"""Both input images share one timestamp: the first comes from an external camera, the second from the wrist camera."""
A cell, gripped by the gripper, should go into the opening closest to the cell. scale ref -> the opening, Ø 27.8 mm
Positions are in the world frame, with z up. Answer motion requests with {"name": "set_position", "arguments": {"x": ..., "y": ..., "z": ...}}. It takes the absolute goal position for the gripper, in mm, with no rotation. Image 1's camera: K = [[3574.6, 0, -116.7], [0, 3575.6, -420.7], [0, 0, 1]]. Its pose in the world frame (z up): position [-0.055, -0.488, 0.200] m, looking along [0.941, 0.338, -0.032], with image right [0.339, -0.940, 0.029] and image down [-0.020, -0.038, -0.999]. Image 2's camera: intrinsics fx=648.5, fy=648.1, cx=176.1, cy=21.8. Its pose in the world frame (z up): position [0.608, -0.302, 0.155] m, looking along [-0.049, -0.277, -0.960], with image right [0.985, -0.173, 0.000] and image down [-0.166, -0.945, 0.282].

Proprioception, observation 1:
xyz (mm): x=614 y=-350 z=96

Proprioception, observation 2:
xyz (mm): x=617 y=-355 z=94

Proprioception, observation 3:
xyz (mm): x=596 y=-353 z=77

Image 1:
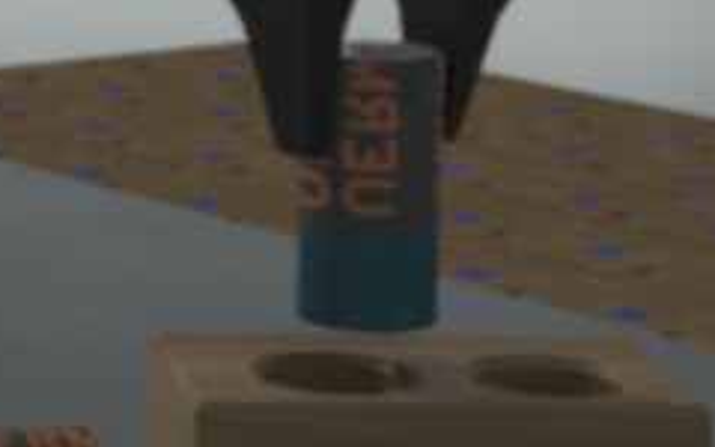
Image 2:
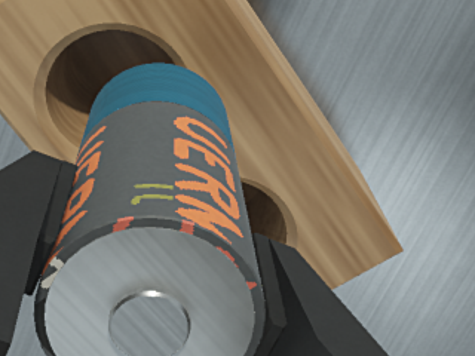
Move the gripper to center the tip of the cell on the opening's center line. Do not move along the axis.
{"name": "set_position", "arguments": {"x": 587, "y": -349, "z": 77}}
